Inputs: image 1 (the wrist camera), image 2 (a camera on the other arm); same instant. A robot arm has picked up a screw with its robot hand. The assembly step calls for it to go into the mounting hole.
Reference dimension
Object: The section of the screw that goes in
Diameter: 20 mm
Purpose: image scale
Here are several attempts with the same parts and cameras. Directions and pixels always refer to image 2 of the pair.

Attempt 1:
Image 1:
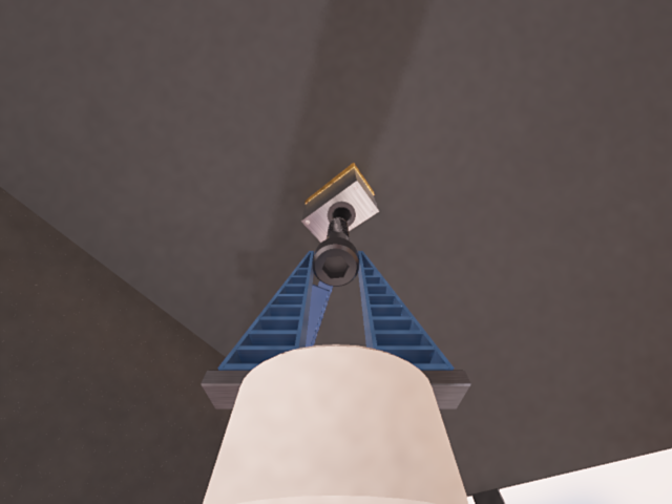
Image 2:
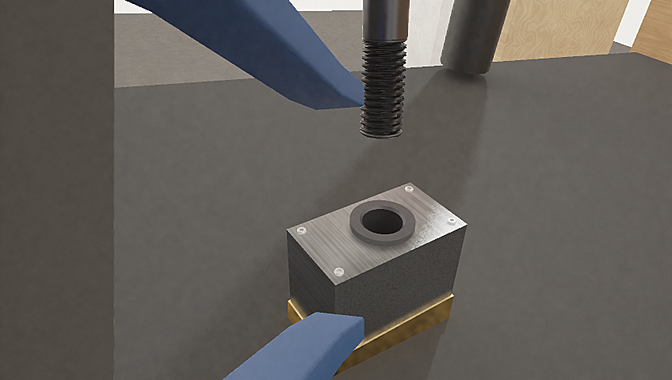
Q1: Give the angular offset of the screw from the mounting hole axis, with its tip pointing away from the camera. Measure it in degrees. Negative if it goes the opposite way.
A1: -11
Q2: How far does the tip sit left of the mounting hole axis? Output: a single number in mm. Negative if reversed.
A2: 4.3
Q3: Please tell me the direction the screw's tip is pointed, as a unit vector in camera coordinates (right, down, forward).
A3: [0.00, 0.91, 0.42]

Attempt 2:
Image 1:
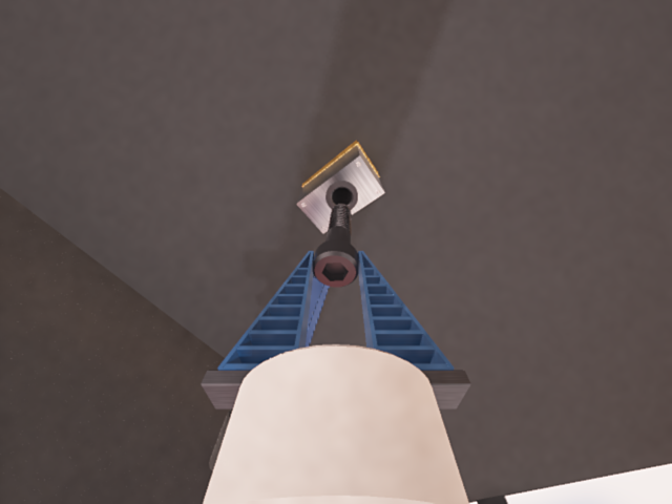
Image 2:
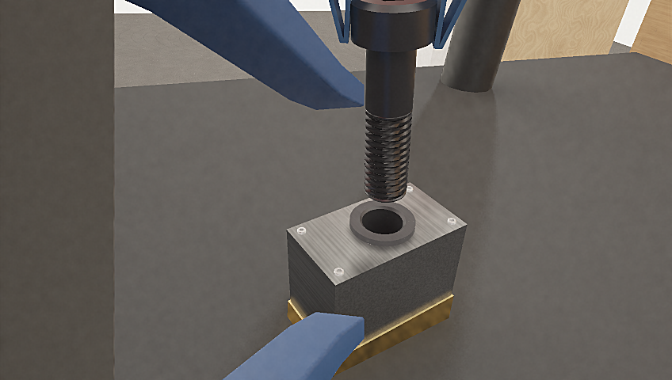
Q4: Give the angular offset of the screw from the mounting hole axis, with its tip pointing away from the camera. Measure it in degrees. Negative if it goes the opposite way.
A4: 1
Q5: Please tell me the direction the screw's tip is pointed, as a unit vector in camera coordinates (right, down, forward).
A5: [0.03, 0.81, 0.59]

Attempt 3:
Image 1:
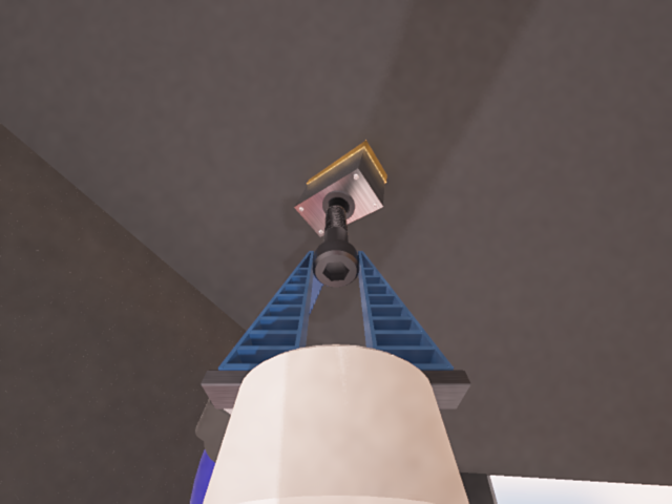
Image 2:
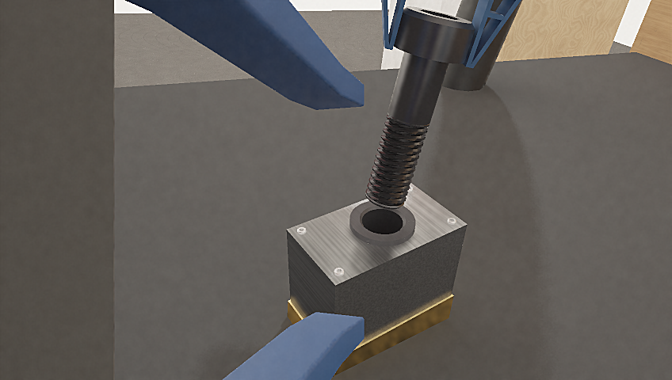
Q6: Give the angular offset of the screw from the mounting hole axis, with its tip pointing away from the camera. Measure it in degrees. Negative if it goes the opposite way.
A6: -10
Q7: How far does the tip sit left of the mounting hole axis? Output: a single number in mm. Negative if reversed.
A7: 0.0
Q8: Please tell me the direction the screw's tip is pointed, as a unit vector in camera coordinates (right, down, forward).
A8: [-0.21, 0.87, 0.45]

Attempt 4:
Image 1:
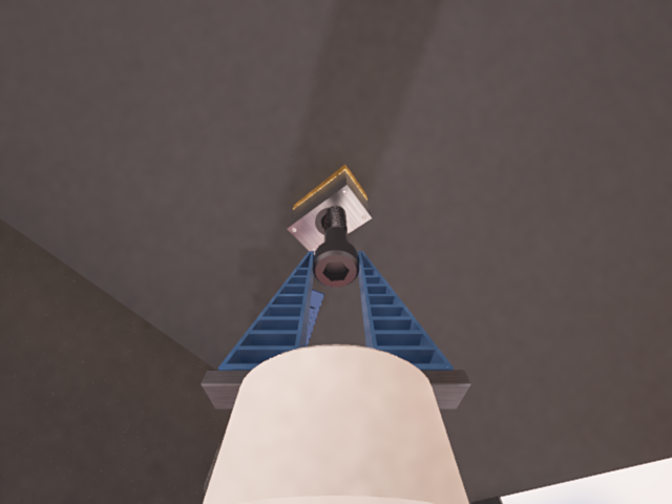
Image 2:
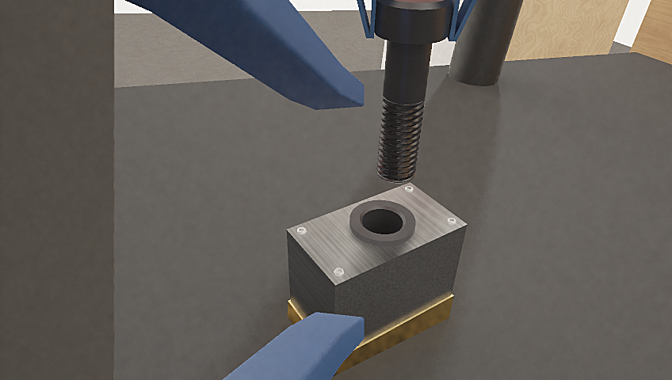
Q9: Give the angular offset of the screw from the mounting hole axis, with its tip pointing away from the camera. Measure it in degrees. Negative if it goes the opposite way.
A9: 0
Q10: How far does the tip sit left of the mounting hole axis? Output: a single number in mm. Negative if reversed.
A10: -4.2
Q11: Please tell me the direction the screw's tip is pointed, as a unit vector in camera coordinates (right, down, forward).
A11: [-0.01, 0.82, 0.58]
